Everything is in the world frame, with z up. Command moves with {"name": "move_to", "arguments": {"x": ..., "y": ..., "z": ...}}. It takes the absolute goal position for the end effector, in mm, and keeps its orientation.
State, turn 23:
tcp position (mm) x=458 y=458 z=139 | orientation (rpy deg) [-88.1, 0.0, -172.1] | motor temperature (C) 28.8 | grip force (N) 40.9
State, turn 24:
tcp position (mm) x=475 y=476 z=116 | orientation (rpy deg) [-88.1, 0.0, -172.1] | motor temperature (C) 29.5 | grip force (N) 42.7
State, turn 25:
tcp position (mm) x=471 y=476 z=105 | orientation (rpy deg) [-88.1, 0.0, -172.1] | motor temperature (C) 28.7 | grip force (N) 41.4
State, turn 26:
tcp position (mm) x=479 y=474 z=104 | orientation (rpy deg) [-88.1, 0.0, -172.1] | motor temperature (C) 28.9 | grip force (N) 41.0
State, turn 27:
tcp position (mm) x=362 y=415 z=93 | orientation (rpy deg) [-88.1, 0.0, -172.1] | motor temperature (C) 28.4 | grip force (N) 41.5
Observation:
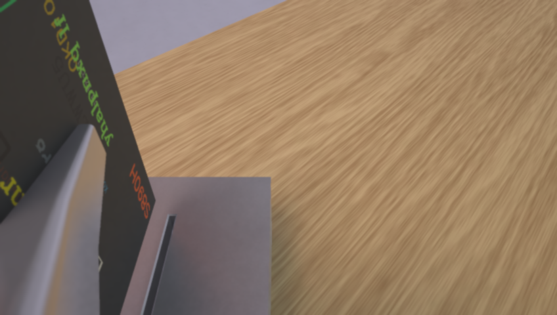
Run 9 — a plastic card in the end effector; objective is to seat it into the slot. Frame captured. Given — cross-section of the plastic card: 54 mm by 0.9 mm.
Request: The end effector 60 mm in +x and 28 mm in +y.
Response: {"name": "move_to", "arguments": {"x": 422, "y": 443, "z": 93}}

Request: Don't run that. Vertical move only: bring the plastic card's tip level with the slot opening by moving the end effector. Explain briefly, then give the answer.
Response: Now at x=362 y=415 z=93
Move by x=0 y=0 z=-9
x: 362 + 0 = 362
y: 415 + 0 = 415
z: 93 - 9 = 84
Answer: {"name": "move_to", "arguments": {"x": 362, "y": 415, "z": 84}}
